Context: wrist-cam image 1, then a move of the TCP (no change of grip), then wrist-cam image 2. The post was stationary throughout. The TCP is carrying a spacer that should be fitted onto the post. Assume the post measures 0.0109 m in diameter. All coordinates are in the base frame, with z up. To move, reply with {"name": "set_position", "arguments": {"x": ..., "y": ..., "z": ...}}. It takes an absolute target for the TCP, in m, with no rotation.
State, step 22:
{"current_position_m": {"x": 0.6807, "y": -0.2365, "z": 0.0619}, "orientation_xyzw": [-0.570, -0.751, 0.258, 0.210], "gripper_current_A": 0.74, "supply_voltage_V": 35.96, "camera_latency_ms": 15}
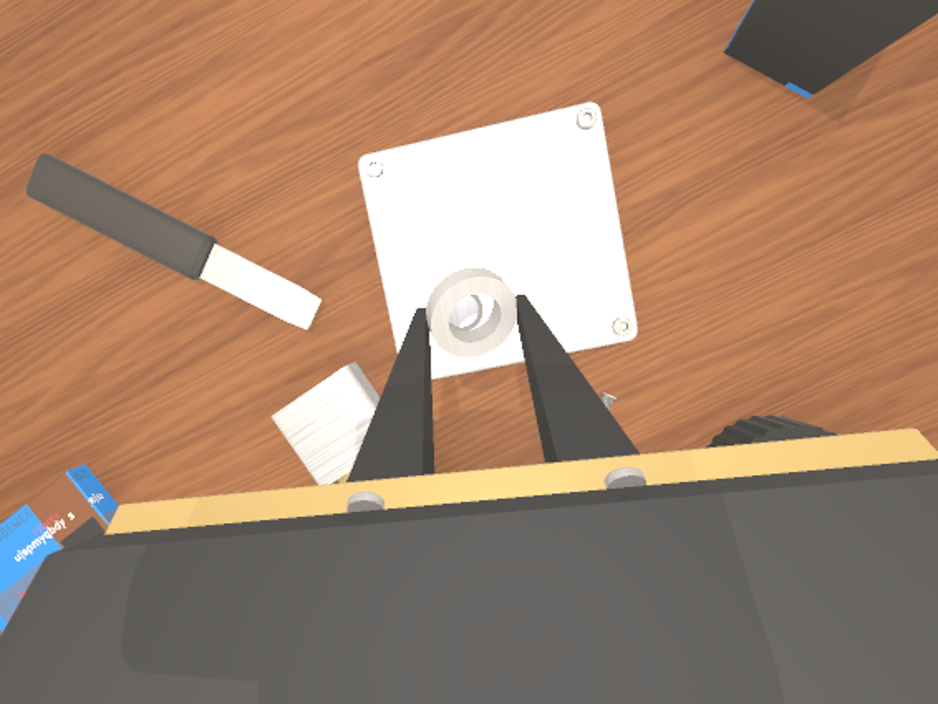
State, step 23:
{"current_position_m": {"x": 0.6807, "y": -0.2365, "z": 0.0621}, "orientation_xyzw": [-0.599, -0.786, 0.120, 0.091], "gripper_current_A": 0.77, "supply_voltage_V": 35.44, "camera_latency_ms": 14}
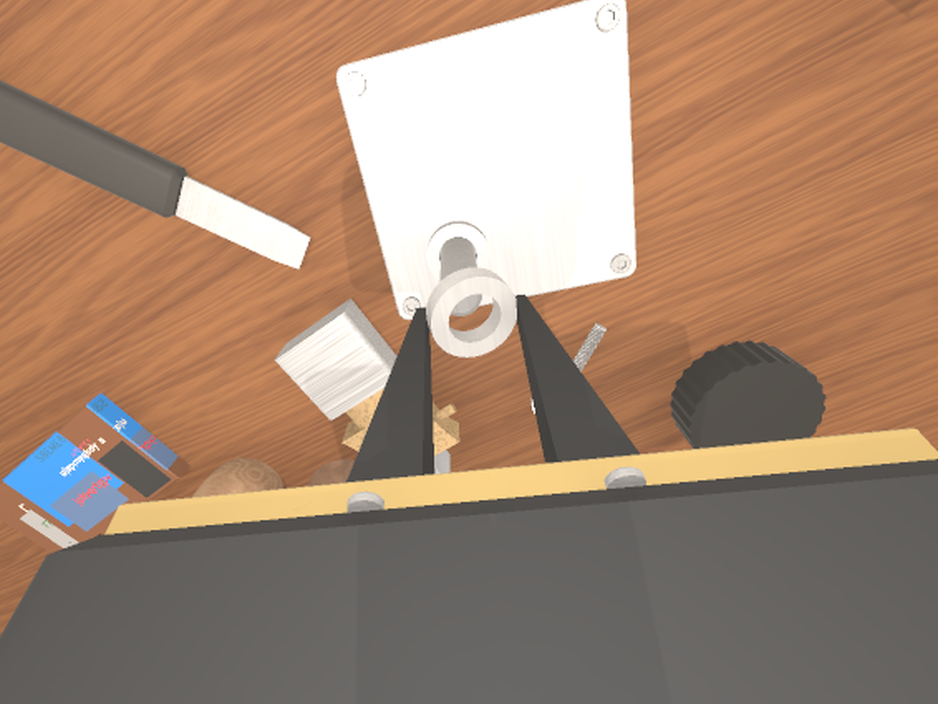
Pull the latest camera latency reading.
14 ms

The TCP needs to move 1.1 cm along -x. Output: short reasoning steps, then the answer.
Now at {"x": 0.6807, "y": -0.2365, "z": 0.0621}
Move by {"x": -0.0110, "y": 0.0000, "z": 0.0000}
x: 0.6807 - 0.0110 = 0.6697
y: -0.2365 + 0.0000 = -0.2365
z: 0.0621 + 0.0000 = 0.0621
Answer: {"name": "set_position", "arguments": {"x": 0.6697, "y": -0.2365, "z": 0.0621}}
